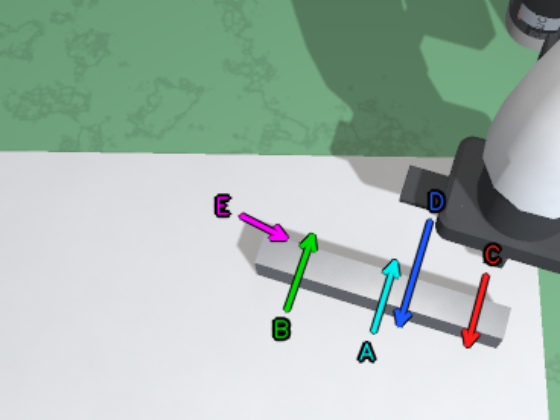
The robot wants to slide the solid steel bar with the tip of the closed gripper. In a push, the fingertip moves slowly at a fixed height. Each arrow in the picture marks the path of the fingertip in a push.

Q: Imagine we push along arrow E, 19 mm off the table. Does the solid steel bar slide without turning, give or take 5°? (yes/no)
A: yes
